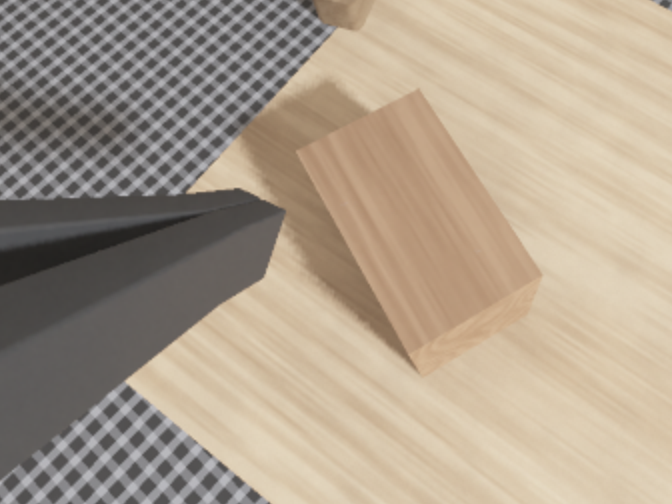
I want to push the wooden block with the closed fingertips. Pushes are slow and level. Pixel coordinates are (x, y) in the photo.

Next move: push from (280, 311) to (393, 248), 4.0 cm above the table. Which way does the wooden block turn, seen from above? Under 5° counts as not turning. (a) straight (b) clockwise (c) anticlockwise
a
